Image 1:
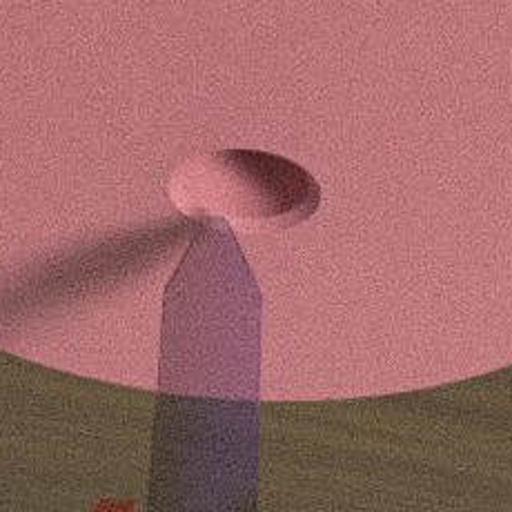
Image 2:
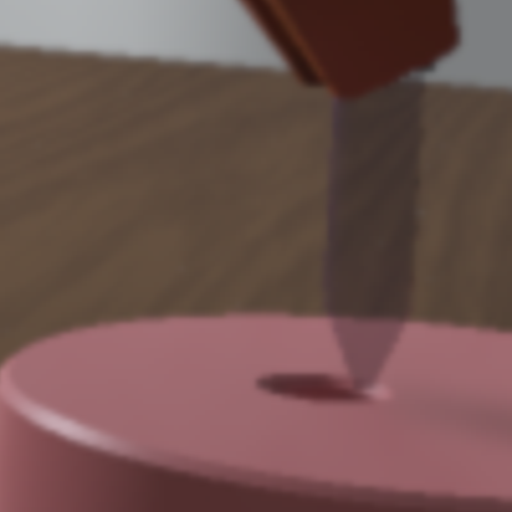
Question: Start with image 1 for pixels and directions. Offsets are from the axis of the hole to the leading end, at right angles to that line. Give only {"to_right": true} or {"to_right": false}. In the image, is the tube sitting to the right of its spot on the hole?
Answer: {"to_right": false}
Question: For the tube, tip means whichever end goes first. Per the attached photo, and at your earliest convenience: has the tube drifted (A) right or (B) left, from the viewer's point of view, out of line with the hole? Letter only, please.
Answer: B
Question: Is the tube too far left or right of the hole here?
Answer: left
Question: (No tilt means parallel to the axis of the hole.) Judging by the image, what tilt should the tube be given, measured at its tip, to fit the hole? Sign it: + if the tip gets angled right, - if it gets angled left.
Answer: 2.3°
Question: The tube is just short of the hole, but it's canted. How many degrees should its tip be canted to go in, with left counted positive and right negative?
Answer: -2.3°
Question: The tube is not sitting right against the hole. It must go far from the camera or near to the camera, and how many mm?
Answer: Near to the camera, by 4.2 mm.
